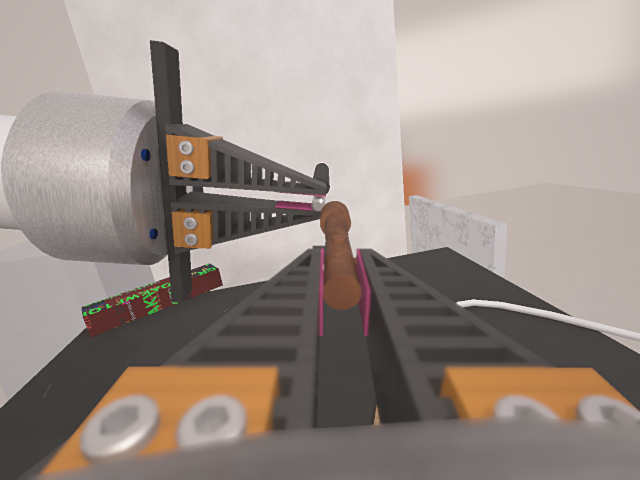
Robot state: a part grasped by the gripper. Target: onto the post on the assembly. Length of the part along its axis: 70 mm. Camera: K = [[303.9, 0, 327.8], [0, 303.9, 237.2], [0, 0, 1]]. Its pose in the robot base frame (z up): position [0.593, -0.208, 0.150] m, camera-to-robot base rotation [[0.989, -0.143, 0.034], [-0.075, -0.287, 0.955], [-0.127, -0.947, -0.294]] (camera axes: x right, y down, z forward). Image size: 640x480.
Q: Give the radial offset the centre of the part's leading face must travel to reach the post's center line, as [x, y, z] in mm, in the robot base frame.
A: [-7.1, 0.3, 4.0]
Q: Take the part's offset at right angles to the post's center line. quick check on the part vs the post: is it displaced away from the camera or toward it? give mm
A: away from the camera, 3 mm
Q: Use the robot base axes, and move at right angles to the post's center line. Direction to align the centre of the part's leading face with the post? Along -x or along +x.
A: -x
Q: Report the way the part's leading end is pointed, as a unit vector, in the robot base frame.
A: [0.08, 1.00, 0.06]
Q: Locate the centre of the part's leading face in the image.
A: (334, 214)
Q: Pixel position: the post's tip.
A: (318, 206)
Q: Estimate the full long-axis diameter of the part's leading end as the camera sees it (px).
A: 29 px
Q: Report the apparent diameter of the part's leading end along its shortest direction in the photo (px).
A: 27 px
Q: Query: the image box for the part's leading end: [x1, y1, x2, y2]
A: [320, 200, 348, 228]
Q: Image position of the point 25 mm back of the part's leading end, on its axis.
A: (336, 232)
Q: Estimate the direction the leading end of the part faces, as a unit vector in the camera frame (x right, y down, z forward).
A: [-0.01, -0.35, 0.94]
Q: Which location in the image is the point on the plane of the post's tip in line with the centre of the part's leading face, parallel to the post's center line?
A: (334, 212)
